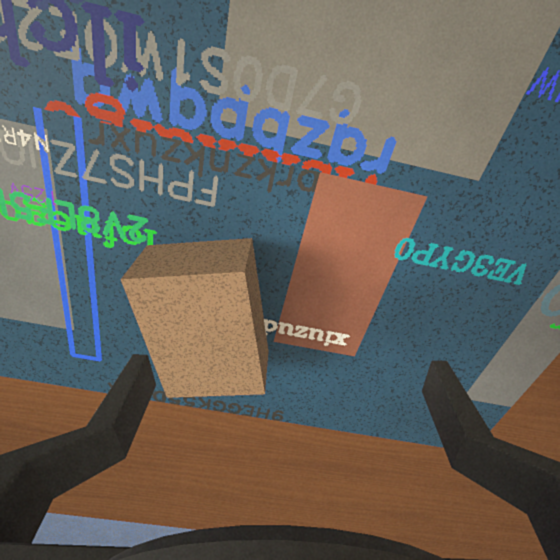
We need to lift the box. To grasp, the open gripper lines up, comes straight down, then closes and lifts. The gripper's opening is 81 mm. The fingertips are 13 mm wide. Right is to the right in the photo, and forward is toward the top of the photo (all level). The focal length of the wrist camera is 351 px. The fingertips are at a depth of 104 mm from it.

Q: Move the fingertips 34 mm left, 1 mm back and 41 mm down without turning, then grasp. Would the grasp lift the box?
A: Yes.

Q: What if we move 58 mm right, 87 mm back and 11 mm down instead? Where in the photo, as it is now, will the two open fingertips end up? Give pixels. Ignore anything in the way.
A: [323, 491] and [504, 496]

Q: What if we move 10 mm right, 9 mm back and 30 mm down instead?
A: [208, 328] and [422, 333]

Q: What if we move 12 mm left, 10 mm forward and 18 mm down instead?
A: [127, 307] and [376, 311]
